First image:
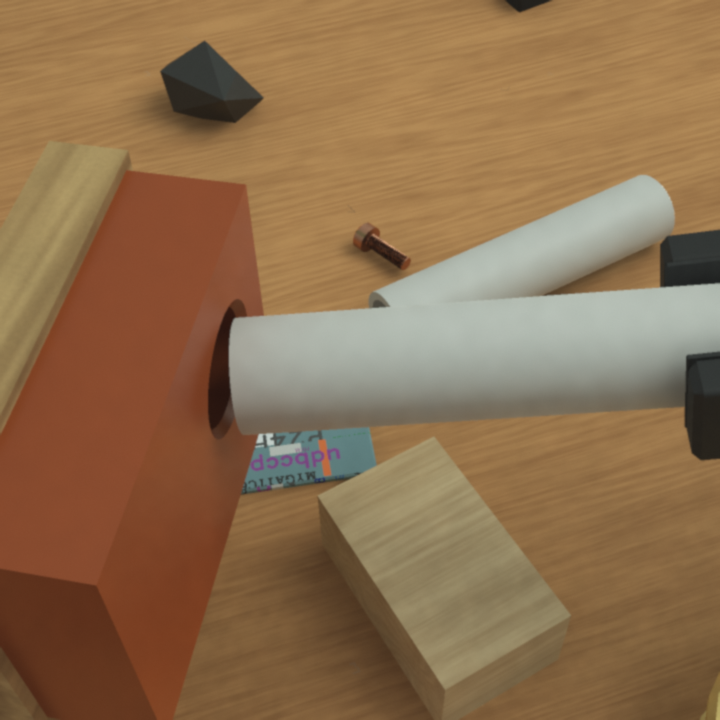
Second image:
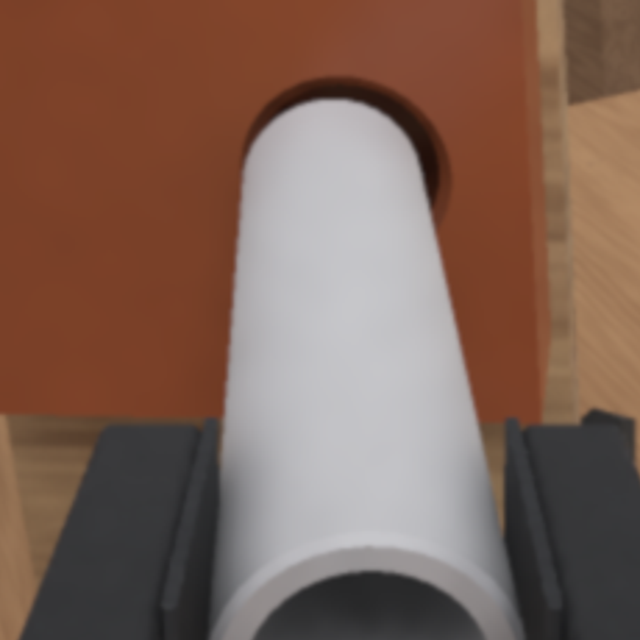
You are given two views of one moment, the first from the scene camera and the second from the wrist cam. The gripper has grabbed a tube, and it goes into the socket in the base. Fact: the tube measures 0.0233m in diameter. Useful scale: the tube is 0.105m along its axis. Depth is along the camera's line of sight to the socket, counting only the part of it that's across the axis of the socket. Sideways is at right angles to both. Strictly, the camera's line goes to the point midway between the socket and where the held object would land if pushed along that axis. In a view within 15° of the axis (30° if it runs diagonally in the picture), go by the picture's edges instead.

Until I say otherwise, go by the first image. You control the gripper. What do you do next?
Tilt the tube's back end 12° toward the bottom of the picture and 4° nearer to the camera, pivoting on its tip. Shift the tube 1.1 mm toward the top of the picture and 0.7 mm further from the camera. Then push it straight in.
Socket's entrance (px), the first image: (229, 369)
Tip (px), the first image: (240, 376)
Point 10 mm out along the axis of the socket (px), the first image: (277, 376)
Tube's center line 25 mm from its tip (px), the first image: (365, 367)
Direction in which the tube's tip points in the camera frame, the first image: [-1.00, 0.07, 0.07]
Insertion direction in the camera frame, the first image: [-0.98, -0.14, 0.14]
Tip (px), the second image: (332, 184)
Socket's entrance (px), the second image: (345, 176)
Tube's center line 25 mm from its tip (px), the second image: (337, 257)
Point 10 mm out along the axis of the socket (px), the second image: (332, 208)
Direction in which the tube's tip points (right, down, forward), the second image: [-0.04, -0.28, 0.96]
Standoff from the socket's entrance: 2.7 mm
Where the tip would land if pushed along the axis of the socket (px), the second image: (335, 176)
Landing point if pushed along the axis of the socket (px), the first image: (227, 374)
